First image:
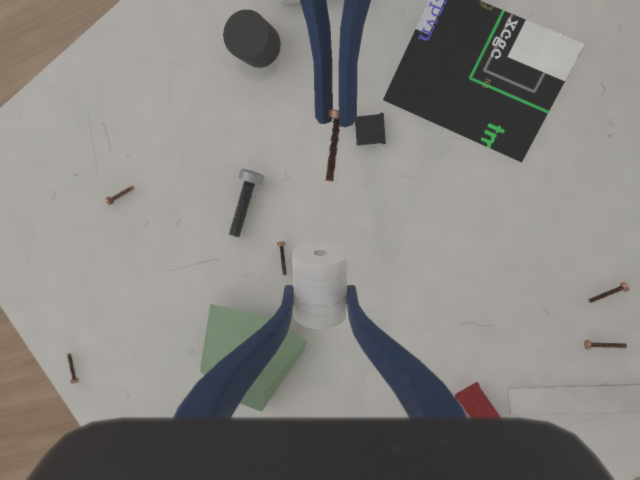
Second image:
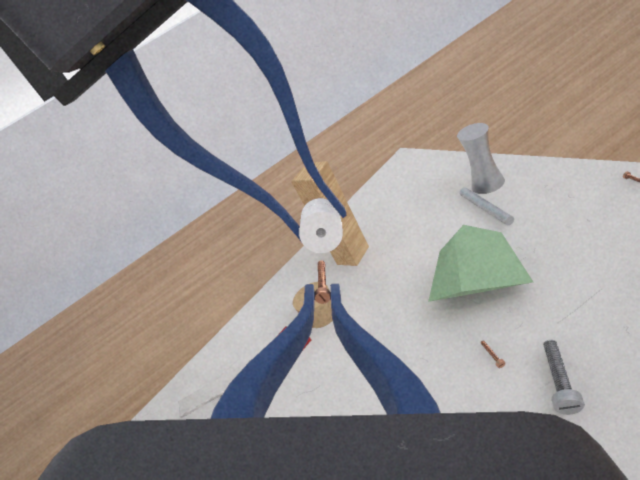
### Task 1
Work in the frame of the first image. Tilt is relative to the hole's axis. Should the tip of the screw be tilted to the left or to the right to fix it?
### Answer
The tip should be tilted to the right.

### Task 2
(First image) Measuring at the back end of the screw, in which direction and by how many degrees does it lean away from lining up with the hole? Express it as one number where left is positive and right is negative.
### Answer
-7°

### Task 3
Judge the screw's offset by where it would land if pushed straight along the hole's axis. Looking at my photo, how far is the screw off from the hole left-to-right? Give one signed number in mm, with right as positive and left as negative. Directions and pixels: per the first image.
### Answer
+2.9 mm

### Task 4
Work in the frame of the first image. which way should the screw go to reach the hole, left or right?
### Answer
left

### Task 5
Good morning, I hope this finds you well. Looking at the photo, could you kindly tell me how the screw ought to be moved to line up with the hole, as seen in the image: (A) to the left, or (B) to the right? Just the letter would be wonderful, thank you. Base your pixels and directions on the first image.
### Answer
A

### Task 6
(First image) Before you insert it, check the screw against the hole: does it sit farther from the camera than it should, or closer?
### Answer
Farther

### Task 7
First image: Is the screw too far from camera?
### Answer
Yes

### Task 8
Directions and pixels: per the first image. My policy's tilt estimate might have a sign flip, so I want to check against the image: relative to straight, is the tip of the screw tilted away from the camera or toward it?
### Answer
The tip is tilted toward the camera.

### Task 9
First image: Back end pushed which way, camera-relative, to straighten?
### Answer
Toward the camera.

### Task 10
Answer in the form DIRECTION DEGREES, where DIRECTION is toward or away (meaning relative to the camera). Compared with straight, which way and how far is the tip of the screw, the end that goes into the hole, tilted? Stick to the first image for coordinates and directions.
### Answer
toward 10
